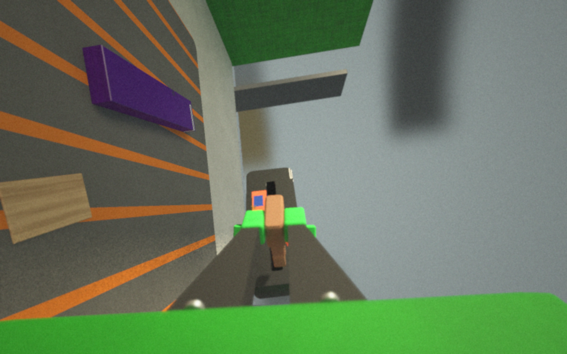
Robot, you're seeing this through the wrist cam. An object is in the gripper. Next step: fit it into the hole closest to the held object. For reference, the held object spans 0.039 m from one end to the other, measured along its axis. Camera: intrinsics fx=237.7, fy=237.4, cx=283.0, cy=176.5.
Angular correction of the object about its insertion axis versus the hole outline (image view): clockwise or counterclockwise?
counterclockwise
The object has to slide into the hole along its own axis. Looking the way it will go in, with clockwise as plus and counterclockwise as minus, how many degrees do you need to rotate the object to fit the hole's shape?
-3.3°
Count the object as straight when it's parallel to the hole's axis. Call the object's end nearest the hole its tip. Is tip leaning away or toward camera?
toward
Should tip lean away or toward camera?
away
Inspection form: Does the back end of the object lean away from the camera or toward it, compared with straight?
The back end leans 12.4° away from the camera.
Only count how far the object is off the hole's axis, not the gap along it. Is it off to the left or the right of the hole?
right
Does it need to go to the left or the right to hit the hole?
left
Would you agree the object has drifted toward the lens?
Yes
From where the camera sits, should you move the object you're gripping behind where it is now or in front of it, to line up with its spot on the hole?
Behind
